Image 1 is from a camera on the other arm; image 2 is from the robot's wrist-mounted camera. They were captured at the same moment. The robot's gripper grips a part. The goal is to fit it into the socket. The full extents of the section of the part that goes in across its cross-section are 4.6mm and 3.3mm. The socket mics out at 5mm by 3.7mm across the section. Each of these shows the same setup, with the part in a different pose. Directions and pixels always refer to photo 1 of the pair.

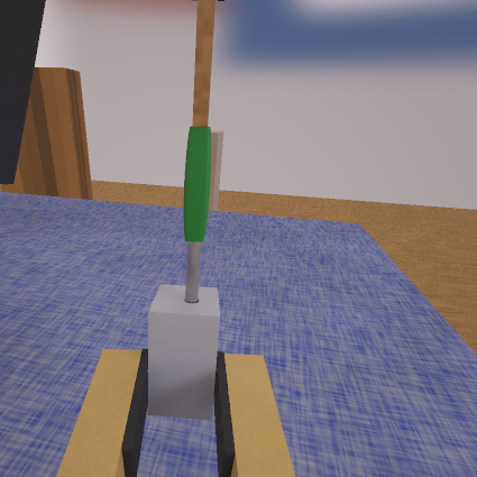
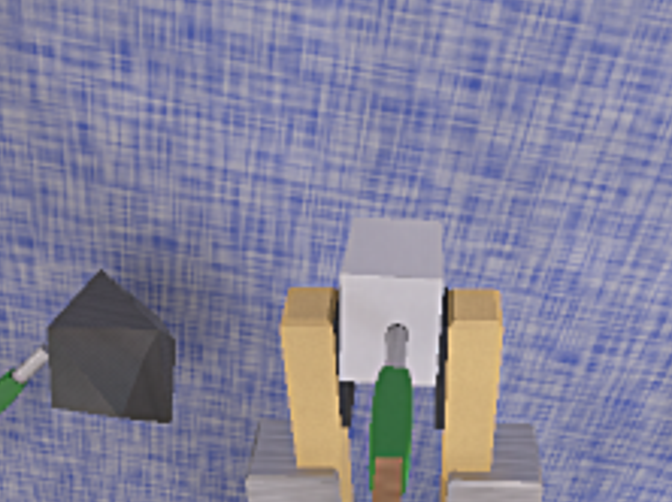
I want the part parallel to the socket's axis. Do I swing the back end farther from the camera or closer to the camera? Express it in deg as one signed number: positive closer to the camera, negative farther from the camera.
0
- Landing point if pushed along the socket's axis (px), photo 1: [191, 299]
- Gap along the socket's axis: 0.2 mm

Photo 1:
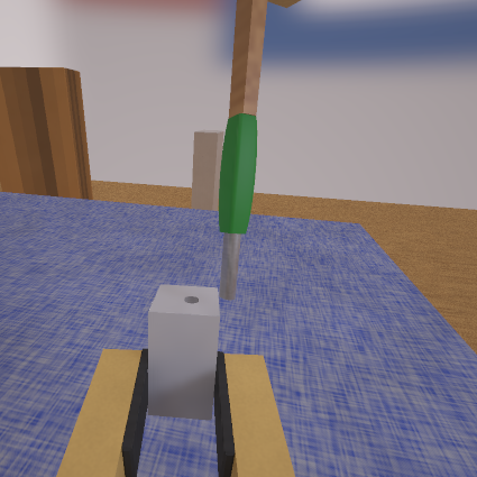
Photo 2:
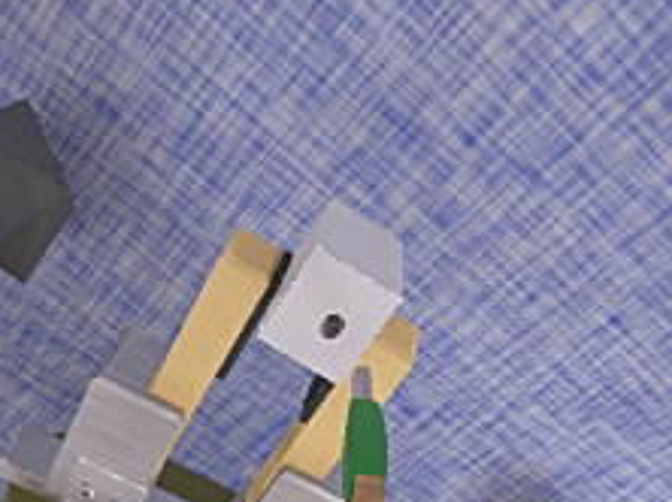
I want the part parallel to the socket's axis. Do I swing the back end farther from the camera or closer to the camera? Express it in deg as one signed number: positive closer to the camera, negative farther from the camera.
6
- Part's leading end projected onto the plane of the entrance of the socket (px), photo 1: [226, 308]
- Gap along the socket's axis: 2.8 mm

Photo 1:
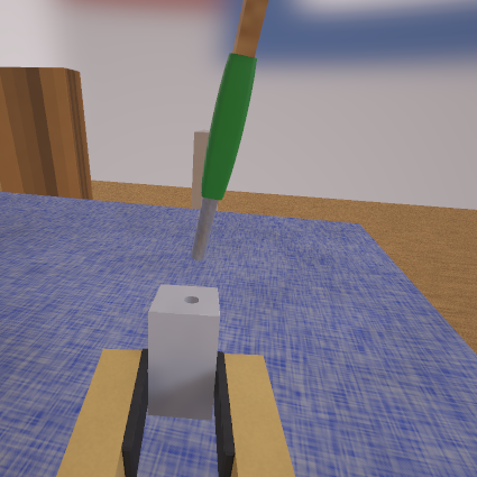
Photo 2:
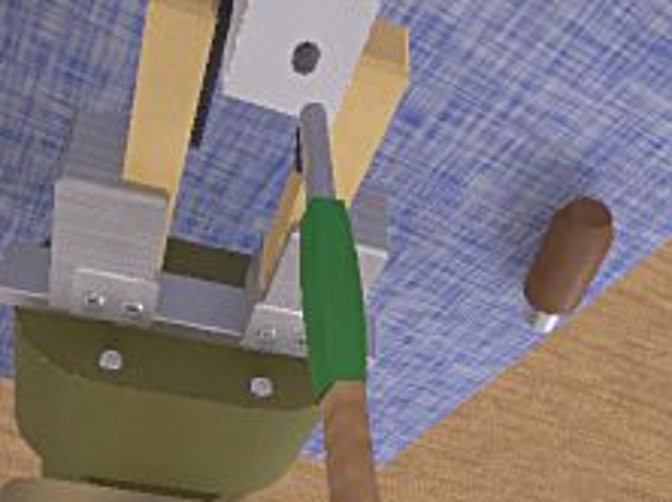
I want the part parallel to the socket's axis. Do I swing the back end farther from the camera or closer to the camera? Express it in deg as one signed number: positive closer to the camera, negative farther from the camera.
-17
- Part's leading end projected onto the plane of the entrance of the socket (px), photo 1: [195, 302]
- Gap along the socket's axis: 12.1 mm

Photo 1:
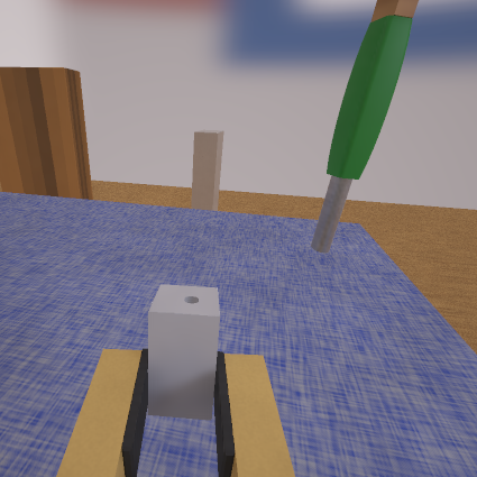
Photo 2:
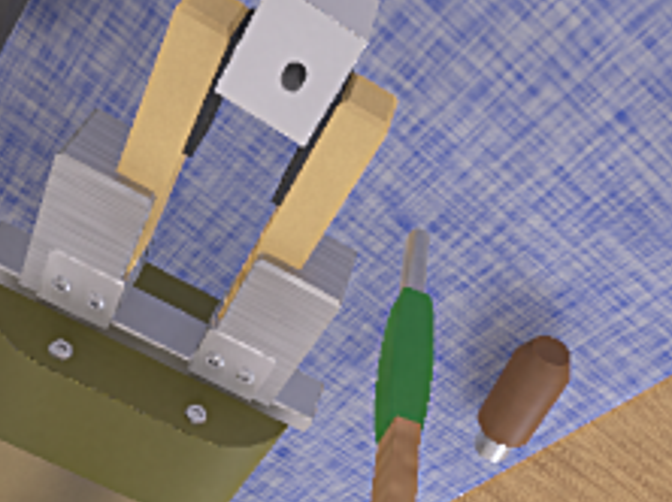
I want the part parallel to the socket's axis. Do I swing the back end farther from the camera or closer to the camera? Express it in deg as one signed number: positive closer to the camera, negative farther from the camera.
-8
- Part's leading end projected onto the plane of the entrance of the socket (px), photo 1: [307, 315]
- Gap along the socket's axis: 16.2 mm
